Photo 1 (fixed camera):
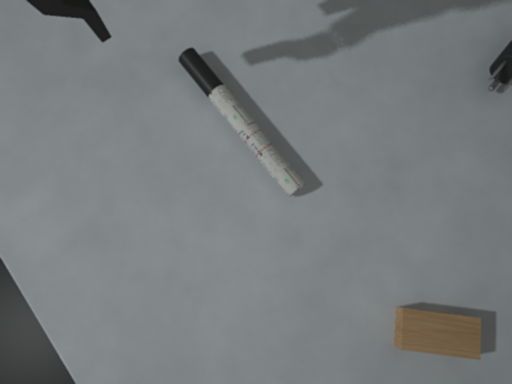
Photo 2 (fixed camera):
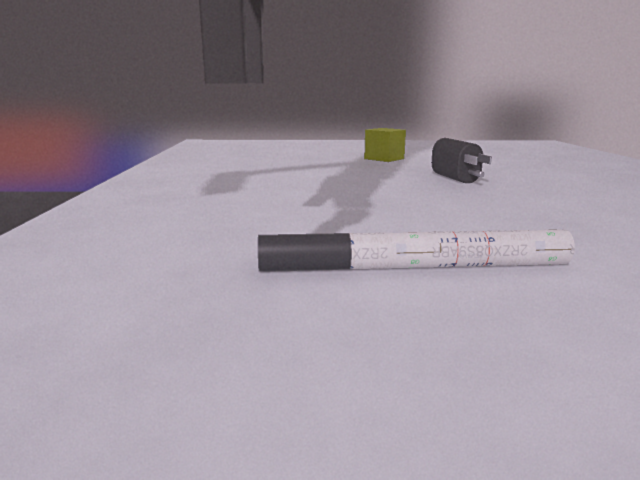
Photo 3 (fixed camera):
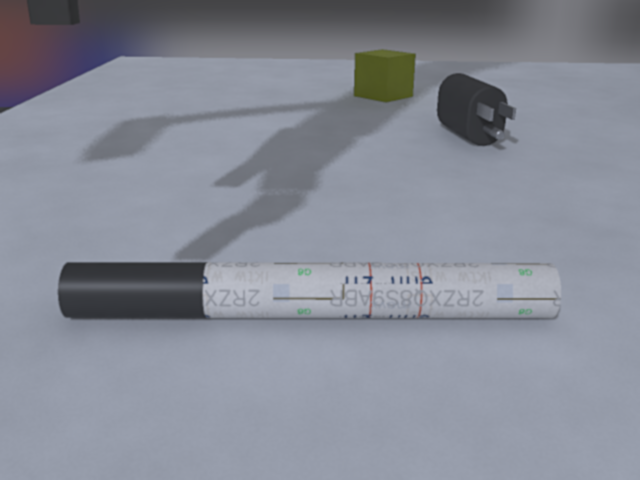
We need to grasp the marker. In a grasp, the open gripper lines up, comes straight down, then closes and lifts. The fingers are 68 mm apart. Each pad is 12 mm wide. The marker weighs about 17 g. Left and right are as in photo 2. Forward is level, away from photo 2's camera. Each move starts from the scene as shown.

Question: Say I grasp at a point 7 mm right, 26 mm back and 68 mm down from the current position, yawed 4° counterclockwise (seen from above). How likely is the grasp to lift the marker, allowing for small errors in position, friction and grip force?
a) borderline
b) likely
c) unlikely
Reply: c

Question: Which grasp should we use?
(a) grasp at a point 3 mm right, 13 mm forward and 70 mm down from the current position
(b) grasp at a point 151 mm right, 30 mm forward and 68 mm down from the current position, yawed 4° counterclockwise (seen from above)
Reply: (a)

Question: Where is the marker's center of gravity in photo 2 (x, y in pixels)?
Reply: [414, 249]

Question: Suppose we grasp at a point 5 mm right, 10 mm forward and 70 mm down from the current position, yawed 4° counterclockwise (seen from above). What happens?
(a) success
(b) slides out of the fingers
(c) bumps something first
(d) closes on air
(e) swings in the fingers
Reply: a

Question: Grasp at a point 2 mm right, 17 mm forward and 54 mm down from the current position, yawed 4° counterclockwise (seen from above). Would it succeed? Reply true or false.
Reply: false

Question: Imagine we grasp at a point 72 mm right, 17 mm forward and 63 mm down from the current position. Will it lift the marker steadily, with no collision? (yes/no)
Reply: no

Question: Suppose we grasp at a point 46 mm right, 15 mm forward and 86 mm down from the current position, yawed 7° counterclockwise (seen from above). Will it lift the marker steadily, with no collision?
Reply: No
